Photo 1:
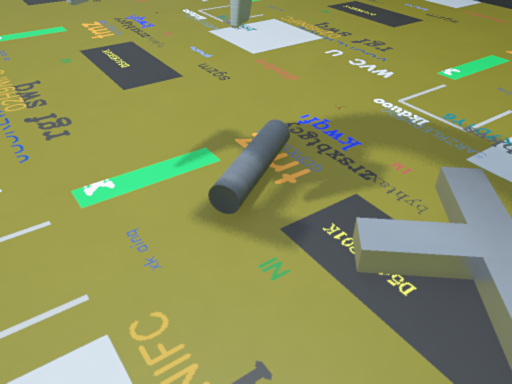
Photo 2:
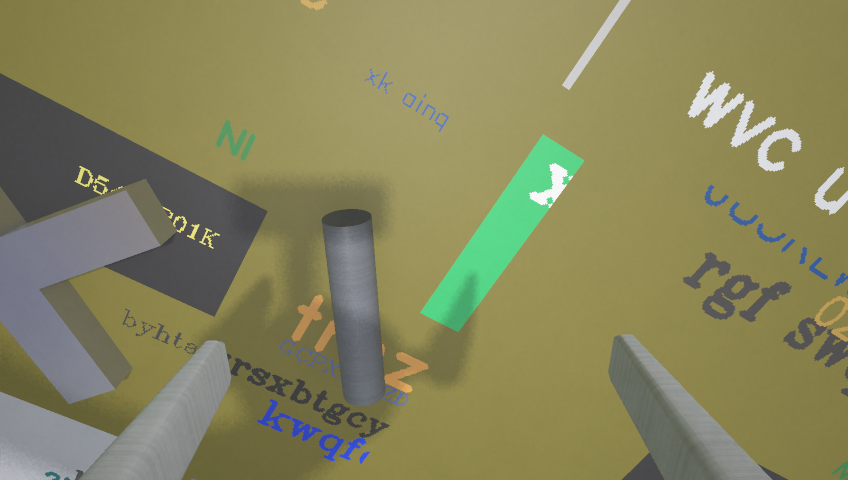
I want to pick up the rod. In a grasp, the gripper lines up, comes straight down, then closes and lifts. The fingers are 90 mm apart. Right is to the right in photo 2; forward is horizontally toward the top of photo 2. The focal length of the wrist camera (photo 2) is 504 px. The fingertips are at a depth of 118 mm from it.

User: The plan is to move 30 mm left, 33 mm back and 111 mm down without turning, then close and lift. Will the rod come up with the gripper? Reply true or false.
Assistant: true
